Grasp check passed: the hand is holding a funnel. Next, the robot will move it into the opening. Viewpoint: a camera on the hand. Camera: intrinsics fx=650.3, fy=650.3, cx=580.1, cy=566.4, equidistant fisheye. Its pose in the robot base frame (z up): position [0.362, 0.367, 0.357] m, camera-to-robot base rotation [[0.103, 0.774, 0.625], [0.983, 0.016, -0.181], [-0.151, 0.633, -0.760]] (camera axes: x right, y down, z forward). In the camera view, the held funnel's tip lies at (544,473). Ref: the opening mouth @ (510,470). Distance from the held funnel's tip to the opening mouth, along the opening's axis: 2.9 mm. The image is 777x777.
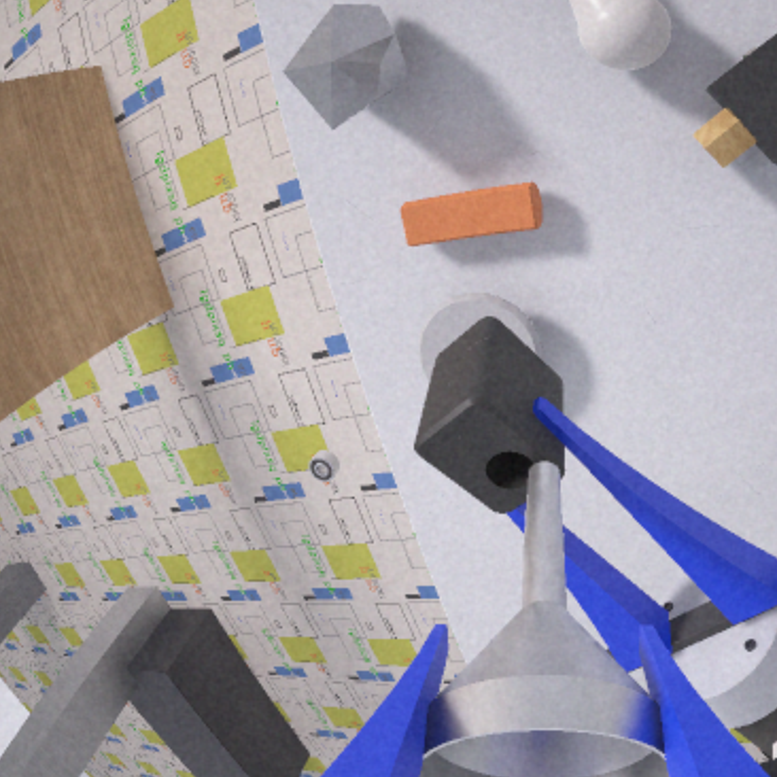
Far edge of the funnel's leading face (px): (543,485)
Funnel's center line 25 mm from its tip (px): (543,541)
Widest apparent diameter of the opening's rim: 50 px
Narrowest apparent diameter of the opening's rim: 37 px
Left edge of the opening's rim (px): (485,470)
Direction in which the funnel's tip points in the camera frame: [-0.03, -0.77, 0.64]
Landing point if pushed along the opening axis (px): (544,466)
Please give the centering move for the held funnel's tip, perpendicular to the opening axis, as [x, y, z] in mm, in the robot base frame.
[0.1, -9.4, 1.6]
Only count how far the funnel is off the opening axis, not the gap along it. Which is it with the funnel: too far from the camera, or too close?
Too close to the camera, 1.9 mm.
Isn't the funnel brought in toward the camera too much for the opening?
Yes
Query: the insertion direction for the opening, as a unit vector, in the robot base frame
[-0.20, -0.16, -0.97]
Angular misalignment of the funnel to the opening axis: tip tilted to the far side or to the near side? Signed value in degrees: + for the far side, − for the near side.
-0.2
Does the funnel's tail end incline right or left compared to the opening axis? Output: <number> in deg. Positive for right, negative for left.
0.0
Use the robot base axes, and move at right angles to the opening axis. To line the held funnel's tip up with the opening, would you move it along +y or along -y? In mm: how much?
9.4 mm -y
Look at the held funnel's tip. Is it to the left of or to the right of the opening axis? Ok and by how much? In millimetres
9.4 mm right
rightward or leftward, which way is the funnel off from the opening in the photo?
rightward
